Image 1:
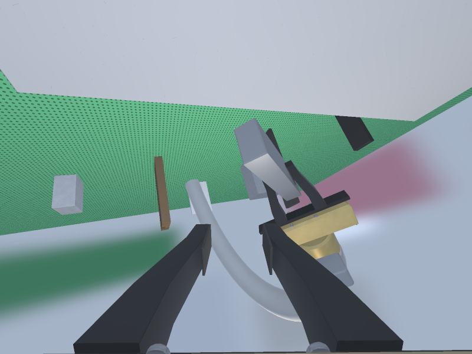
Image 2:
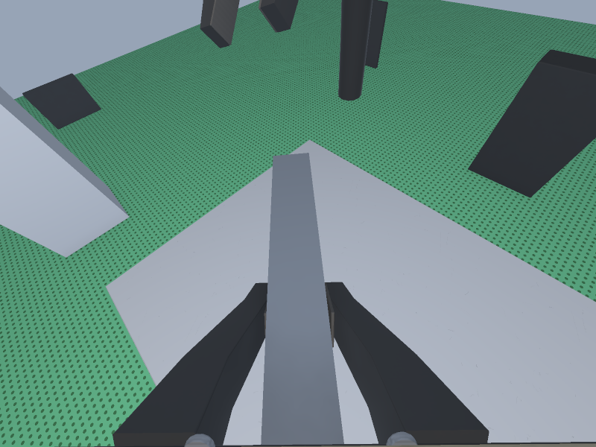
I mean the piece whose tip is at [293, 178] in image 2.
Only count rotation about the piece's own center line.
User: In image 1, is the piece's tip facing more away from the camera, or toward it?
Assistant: Toward

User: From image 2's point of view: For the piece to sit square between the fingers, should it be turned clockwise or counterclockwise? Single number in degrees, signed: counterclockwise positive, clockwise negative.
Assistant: -4

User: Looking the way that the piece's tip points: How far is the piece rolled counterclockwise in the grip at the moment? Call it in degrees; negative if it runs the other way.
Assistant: 4
